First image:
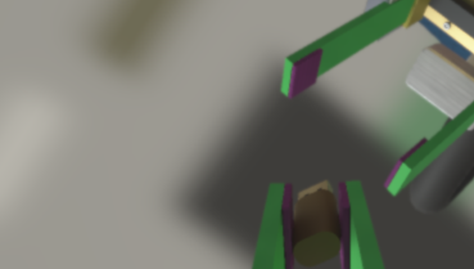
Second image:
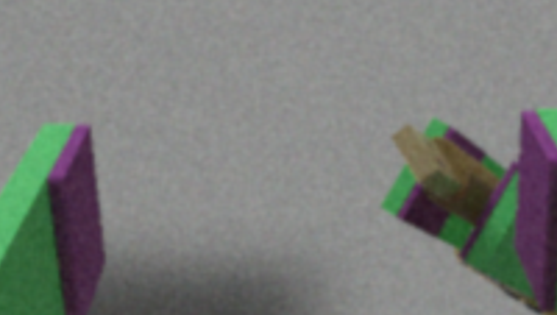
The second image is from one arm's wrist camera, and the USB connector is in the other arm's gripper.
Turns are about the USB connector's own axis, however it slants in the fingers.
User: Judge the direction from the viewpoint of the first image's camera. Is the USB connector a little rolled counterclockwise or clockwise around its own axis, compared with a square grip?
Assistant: counterclockwise

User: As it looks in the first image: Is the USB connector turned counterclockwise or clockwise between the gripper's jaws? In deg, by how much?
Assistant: counterclockwise, 25 degrees

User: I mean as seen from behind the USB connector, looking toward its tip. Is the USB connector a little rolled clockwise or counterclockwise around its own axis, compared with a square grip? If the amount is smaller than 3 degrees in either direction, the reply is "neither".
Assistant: counterclockwise

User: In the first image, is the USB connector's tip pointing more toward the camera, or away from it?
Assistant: away
